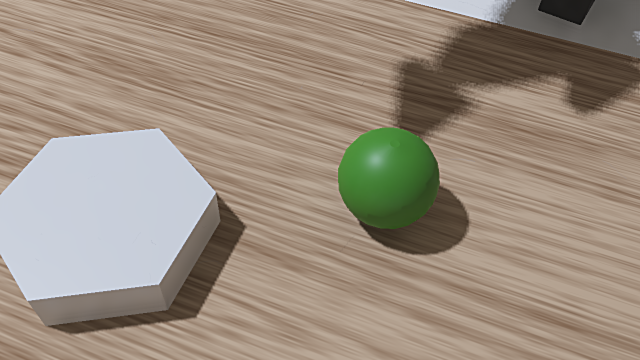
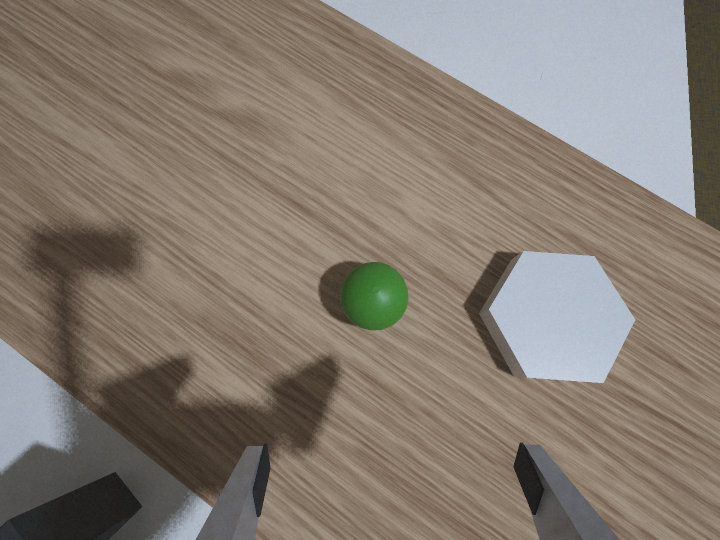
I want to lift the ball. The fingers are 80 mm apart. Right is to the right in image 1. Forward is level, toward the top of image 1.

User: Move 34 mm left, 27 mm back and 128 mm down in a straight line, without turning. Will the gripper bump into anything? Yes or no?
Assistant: Yes
